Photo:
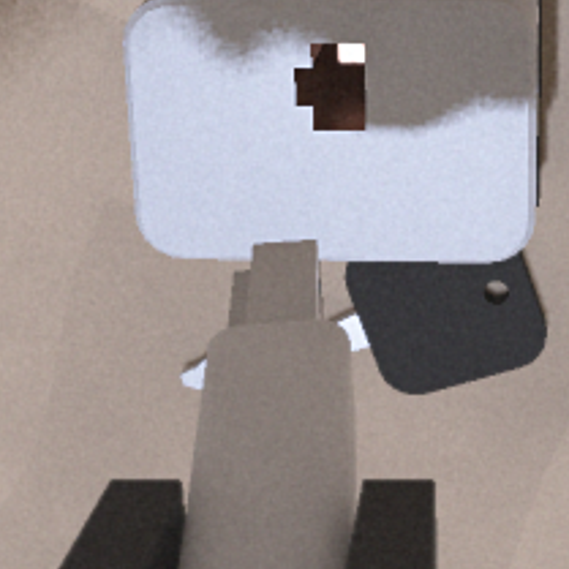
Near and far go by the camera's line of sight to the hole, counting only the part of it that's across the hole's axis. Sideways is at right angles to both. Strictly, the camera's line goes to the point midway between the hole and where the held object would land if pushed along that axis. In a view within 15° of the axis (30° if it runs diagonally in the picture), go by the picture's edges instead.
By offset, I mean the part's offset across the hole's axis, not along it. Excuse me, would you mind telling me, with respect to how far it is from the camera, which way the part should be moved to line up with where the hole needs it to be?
Nearer the camera
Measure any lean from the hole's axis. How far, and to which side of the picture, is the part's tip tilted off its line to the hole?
10° to the left
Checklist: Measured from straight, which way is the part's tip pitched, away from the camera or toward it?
The tip is pitched 6° toward the camera.
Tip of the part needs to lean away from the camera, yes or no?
Yes
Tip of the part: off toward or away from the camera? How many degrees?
Toward, 6°
